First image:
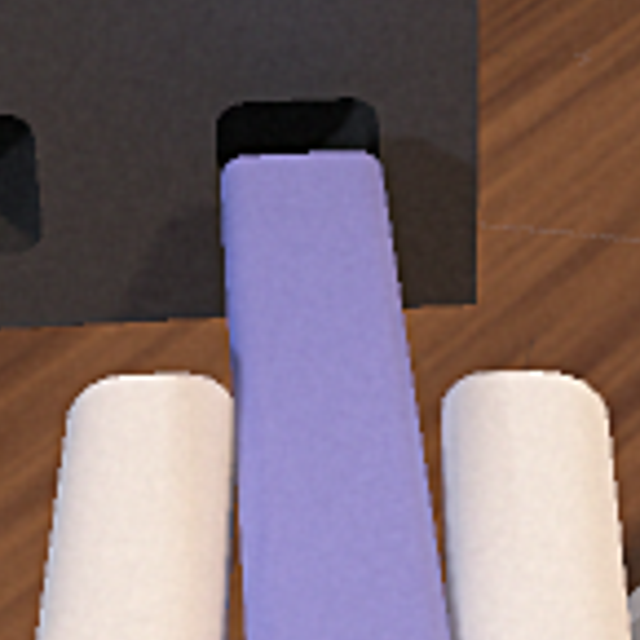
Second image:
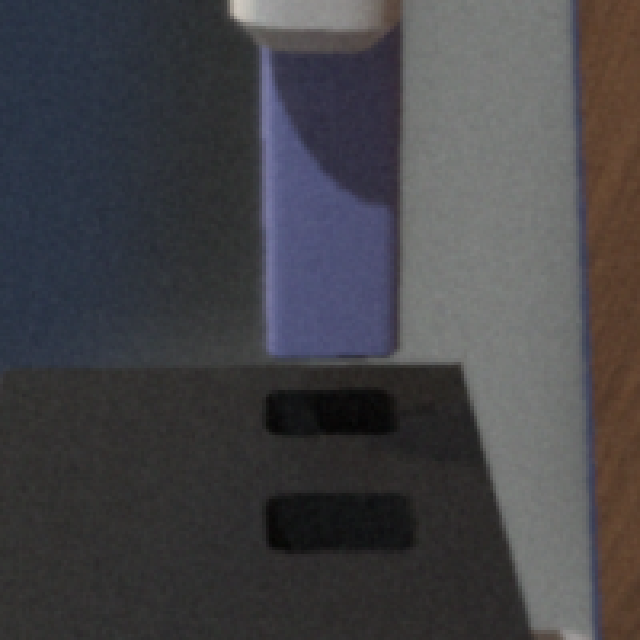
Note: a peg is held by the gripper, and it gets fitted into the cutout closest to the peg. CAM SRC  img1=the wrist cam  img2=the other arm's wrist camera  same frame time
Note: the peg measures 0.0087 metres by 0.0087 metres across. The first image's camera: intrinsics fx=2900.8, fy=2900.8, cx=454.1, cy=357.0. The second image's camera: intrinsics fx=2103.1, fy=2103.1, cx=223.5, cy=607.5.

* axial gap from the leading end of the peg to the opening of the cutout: 5.1 mm
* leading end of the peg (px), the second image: [332, 340]
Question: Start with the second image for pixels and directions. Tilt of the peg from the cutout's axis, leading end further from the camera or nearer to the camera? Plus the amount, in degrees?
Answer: 0 degrees
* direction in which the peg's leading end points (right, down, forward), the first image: [-0.09, -0.56, 0.82]
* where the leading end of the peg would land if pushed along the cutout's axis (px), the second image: [332, 412]
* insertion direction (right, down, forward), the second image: [0.02, 0.90, 0.43]
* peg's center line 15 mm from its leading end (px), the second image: [331, 116]
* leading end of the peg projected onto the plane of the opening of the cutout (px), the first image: [297, 171]
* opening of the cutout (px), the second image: [331, 412]
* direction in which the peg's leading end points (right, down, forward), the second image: [0.03, 0.90, 0.43]
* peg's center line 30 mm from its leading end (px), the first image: [336, 555]
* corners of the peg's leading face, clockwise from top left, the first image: [219, 153], [381, 146], [383, 282], [226, 290]
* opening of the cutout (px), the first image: [298, 170]
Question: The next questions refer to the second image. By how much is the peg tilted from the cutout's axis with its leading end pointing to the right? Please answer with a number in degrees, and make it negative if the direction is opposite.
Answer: 0
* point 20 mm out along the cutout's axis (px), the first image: [320, 372]
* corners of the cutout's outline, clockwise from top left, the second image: [264, 390], [394, 388], [402, 434], [264, 436]
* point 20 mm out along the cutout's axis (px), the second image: [331, 117]
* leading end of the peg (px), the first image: [302, 219]
